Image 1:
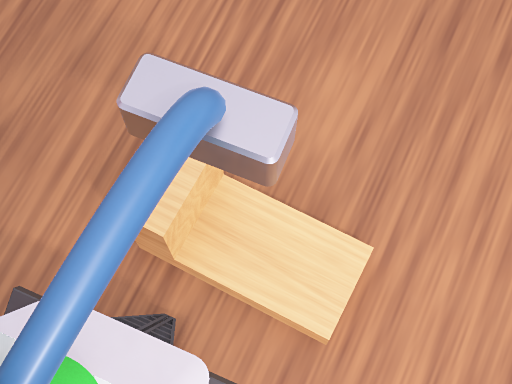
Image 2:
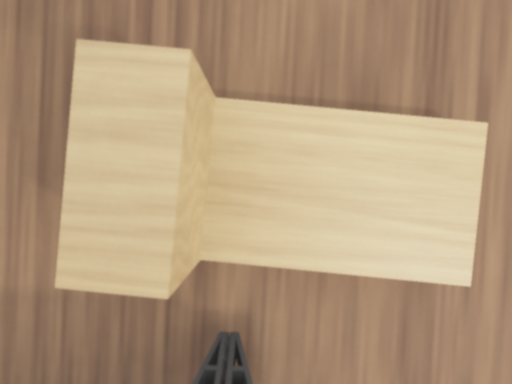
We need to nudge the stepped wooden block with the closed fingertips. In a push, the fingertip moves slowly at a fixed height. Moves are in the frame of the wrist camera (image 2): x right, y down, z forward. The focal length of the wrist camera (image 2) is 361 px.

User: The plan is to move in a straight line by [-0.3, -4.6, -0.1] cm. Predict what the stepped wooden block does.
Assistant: It slides, and turns clockwise by about 15° (seen from above).

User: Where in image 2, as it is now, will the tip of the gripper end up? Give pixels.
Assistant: [220, 209]

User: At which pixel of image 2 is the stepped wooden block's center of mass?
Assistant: [260, 184]

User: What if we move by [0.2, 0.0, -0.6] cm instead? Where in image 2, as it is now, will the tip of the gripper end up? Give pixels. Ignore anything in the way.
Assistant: [233, 349]

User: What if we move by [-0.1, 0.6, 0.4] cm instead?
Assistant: [228, 353]

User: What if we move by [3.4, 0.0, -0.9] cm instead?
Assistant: [331, 353]

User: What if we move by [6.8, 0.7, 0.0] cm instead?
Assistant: [423, 360]
